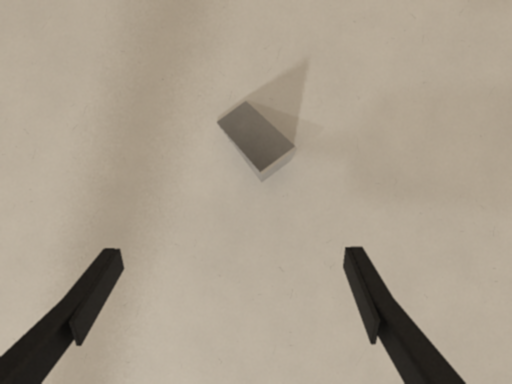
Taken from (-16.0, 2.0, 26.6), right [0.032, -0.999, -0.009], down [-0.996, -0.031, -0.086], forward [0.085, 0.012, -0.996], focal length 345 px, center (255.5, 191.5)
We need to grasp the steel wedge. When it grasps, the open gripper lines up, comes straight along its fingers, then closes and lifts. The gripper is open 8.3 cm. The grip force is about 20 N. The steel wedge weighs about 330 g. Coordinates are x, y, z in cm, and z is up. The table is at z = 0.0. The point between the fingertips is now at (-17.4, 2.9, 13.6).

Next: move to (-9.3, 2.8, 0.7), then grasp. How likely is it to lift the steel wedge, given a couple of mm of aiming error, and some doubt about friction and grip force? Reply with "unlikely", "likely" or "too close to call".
too close to call
